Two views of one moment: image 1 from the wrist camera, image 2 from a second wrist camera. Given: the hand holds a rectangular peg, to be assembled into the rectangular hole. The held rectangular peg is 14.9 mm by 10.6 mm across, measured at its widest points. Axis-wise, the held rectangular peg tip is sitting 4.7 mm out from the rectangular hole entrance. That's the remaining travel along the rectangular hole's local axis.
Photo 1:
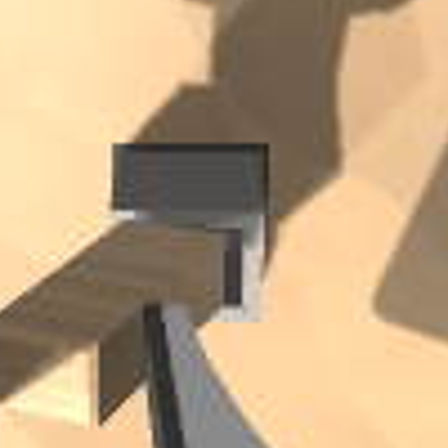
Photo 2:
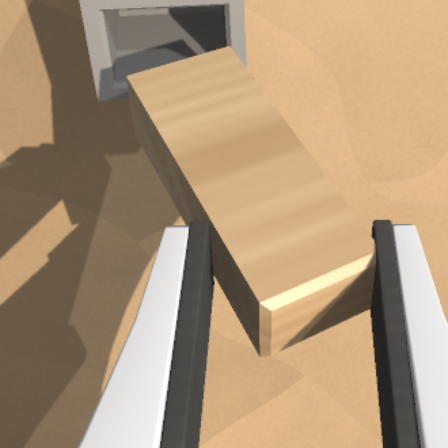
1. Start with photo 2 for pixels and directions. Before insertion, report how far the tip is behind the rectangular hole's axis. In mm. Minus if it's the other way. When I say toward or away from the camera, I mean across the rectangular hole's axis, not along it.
+3.4
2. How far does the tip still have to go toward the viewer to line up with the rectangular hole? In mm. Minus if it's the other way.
+3.4
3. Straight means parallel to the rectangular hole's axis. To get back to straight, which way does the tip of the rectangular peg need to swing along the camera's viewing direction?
Away from the camera
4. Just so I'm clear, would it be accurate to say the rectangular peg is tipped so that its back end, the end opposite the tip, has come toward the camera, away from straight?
No
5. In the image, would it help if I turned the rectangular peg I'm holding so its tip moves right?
Yes
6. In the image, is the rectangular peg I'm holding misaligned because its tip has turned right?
No
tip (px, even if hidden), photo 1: (176, 259)
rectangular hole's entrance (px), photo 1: (186, 267)
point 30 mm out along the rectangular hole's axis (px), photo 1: (179, 370)
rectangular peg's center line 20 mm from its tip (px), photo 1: (116, 310)
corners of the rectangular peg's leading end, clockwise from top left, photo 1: (134, 223), (221, 237), (219, 296), (134, 281)
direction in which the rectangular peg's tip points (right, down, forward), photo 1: [0.43, -0.38, 0.82]
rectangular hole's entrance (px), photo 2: (168, 47)
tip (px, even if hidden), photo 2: (179, 85)
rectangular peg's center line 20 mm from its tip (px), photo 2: (240, 179)
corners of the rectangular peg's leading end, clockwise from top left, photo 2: (131, 75), (221, 49), (223, 95), (137, 122)
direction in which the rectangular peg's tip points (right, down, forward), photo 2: [-0.51, -0.62, 0.60]
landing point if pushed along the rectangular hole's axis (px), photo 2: (178, 66)
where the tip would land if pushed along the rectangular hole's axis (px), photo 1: (177, 245)
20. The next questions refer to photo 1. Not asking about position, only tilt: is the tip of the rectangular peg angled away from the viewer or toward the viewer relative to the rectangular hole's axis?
away
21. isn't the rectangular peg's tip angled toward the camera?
no
